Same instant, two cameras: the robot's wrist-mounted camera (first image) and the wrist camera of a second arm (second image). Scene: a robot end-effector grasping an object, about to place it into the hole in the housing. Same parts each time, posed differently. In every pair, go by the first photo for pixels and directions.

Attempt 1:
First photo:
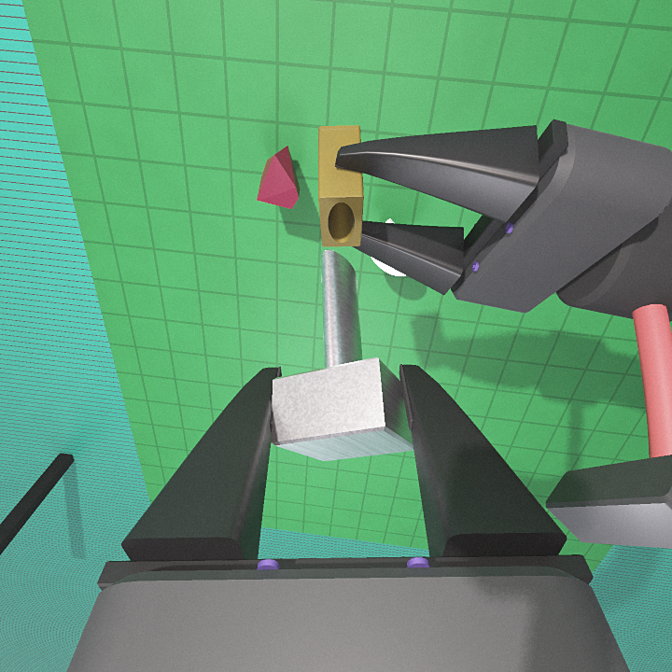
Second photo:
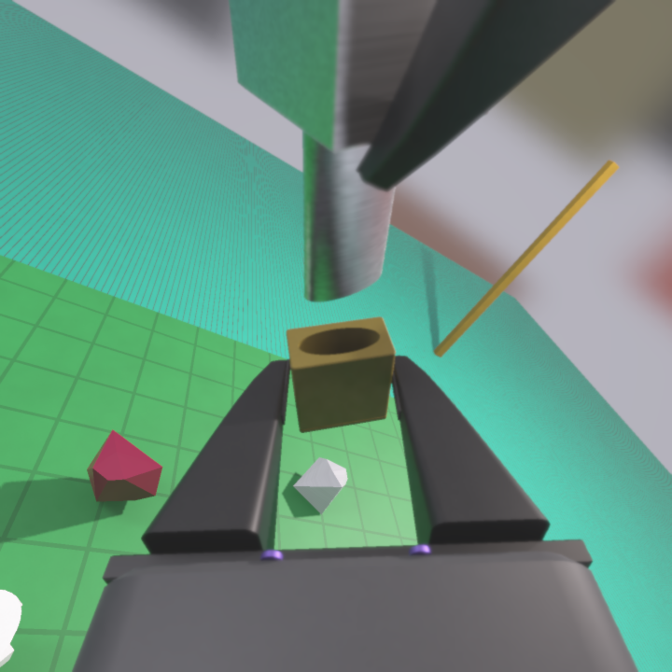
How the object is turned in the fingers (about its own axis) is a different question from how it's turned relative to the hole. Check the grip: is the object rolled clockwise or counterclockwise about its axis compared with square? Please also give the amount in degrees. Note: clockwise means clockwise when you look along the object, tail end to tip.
23 deg counterclockwise
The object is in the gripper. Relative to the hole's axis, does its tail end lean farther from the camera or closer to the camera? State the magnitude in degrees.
3 deg closer
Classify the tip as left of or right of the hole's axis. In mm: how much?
1.3 mm left
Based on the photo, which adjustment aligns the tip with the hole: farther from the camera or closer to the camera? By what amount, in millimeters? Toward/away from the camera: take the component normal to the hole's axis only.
1.8 mm farther
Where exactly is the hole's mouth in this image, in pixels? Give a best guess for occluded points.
(341, 224)

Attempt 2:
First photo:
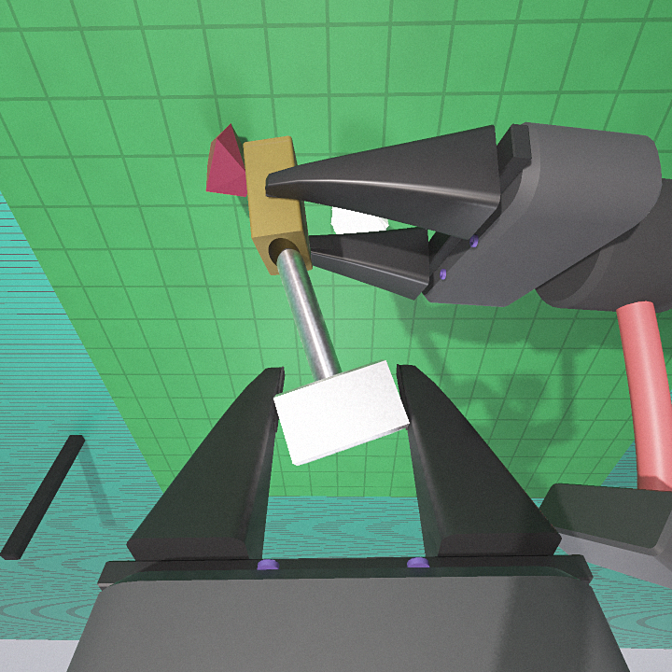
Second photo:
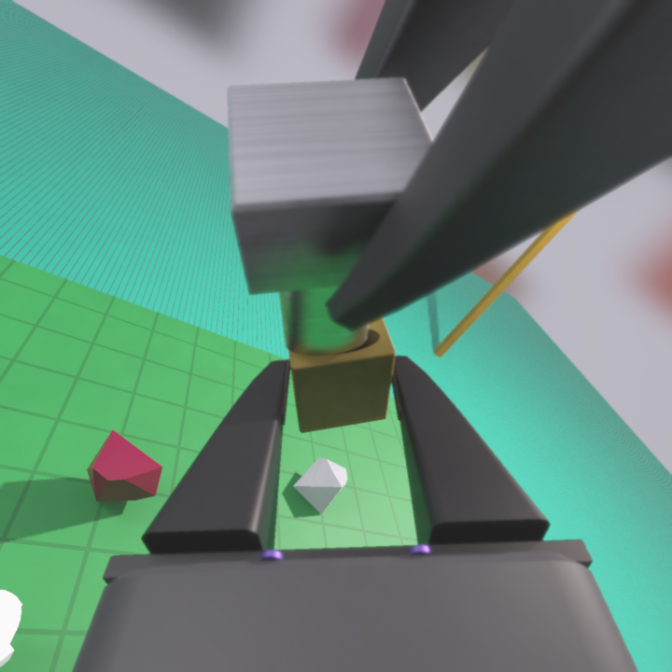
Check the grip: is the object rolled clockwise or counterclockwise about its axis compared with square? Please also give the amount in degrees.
0 deg
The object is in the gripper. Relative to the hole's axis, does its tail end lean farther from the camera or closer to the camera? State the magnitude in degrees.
1 deg closer
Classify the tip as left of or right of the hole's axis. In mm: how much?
1.7 mm right
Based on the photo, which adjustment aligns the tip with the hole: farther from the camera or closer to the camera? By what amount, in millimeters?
4.8 mm closer
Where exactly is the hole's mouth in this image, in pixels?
(285, 255)

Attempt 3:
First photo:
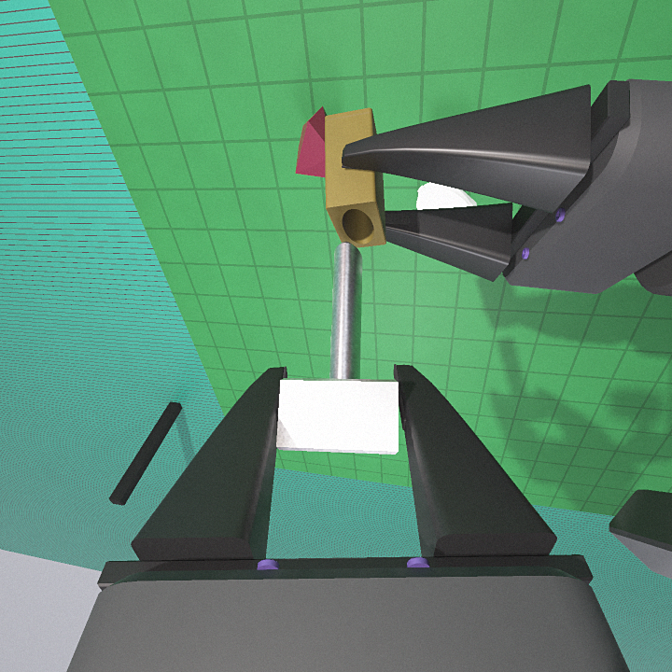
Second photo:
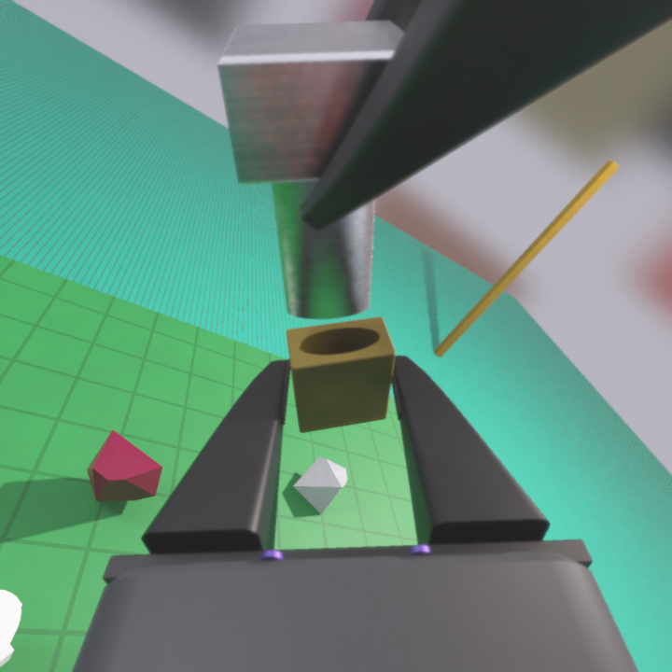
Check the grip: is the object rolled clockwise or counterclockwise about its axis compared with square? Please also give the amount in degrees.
6 deg counterclockwise
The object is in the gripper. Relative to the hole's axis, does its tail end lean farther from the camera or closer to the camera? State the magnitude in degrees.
0 deg
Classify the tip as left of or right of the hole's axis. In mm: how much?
4.5 mm left
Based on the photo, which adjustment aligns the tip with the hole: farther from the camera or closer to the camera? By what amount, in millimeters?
3.7 mm closer
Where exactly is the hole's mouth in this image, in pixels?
(358, 227)

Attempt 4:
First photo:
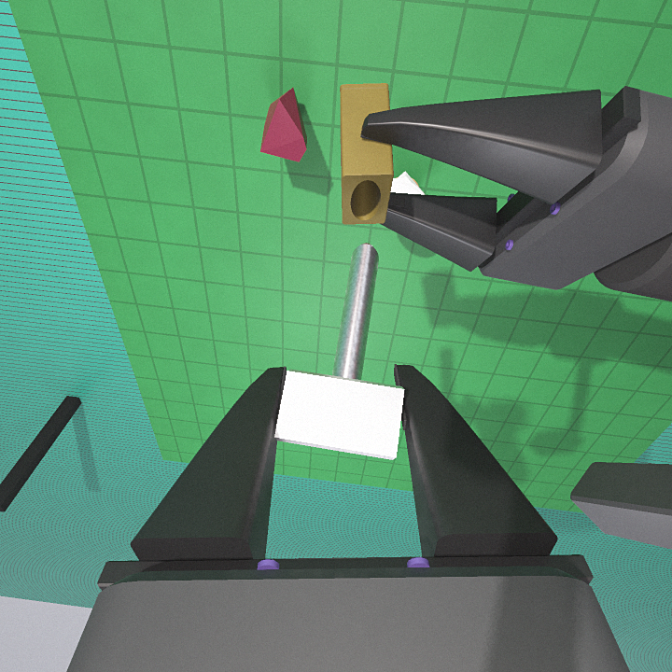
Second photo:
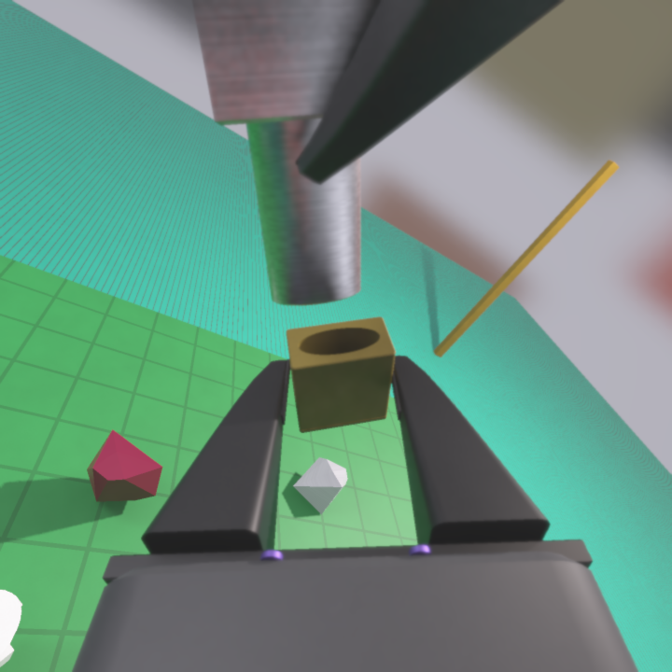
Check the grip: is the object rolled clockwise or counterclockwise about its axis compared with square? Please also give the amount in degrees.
0 deg
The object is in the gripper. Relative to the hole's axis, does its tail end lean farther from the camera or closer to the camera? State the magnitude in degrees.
1 deg closer
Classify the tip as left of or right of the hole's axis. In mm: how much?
0.9 mm left
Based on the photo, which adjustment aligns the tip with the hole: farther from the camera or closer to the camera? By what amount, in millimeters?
7.3 mm closer
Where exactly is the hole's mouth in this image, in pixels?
(365, 201)
